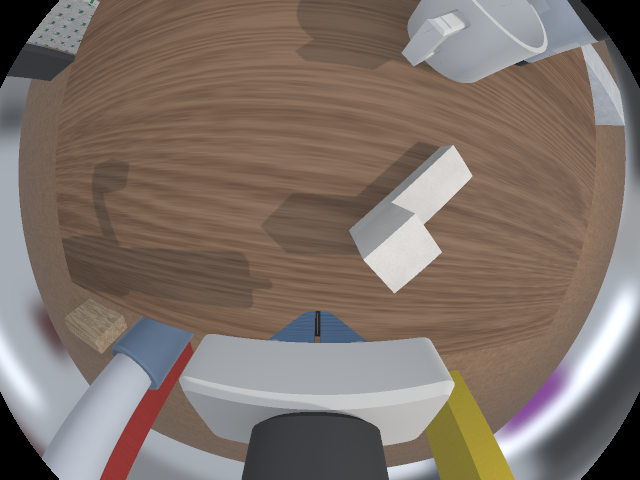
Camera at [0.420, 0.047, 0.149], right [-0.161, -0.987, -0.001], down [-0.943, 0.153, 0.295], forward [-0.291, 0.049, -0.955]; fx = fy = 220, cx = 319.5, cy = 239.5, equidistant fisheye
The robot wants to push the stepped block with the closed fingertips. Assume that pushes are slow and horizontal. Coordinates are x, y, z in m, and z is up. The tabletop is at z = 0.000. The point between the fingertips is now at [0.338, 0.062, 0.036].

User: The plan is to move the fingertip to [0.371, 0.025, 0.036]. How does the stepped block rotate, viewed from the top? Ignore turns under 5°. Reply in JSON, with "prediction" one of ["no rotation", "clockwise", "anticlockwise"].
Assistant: {"prediction": "no rotation"}

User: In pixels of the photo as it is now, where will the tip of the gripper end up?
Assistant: [373, 256]
